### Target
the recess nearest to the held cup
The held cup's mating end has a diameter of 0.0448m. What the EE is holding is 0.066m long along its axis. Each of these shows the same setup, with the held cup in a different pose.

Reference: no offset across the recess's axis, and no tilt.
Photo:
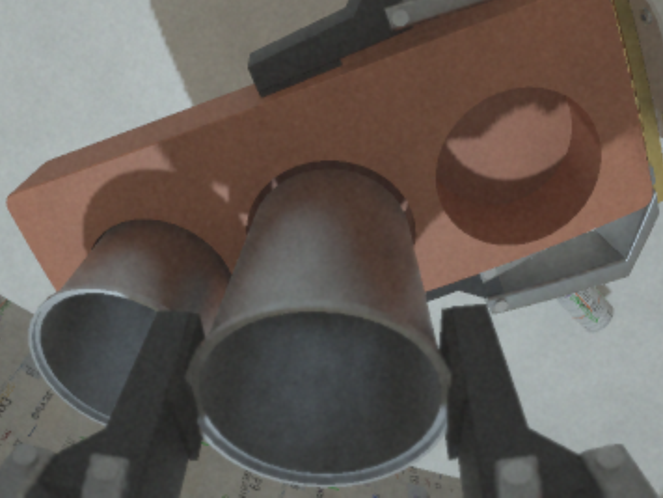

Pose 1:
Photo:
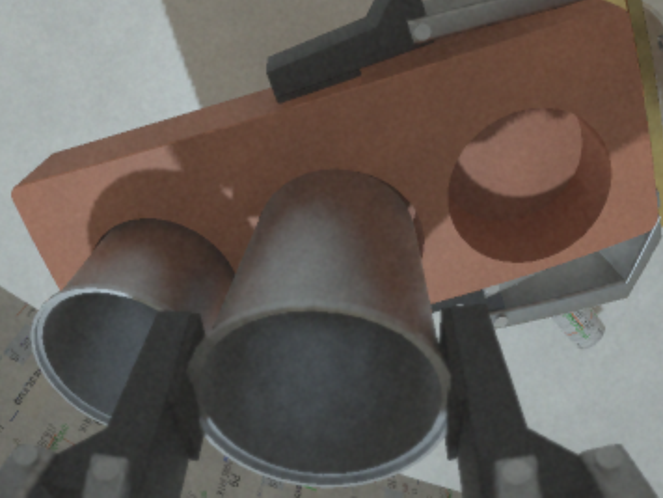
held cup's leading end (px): [336, 240]

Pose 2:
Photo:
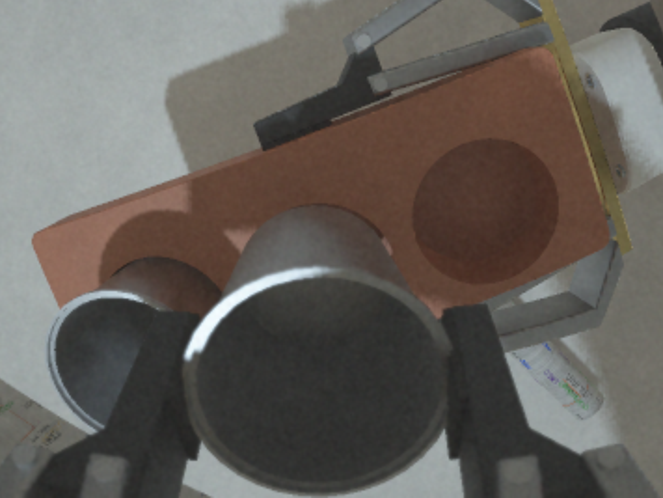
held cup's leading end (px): [314, 279]

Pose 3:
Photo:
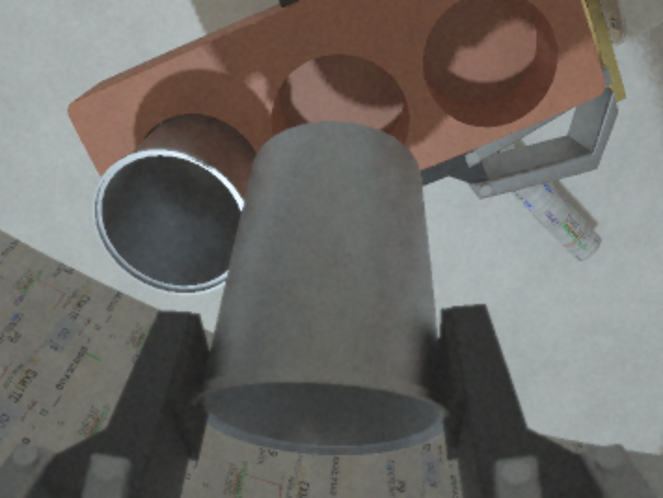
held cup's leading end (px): [336, 181]

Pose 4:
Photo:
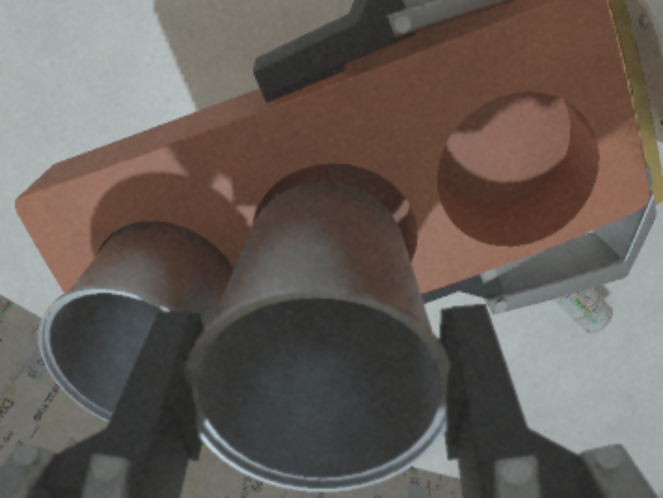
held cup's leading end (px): [325, 254]

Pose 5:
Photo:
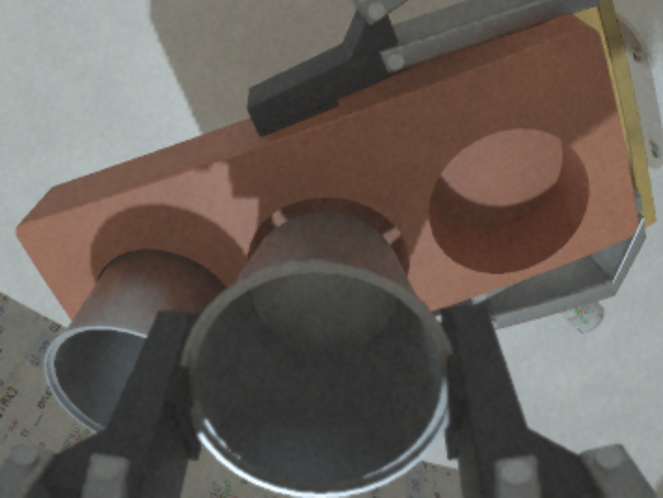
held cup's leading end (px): [324, 286]

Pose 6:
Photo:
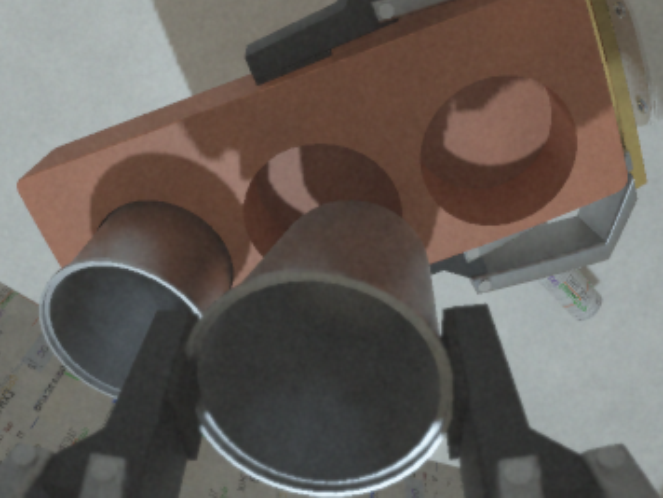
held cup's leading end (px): [351, 274]

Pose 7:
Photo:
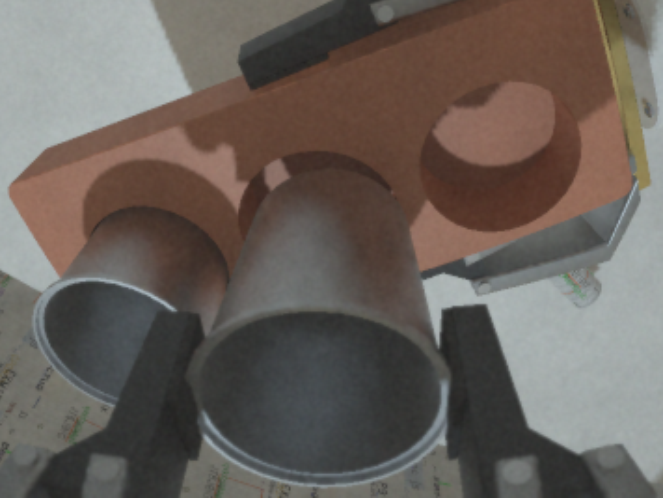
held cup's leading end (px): [330, 240]
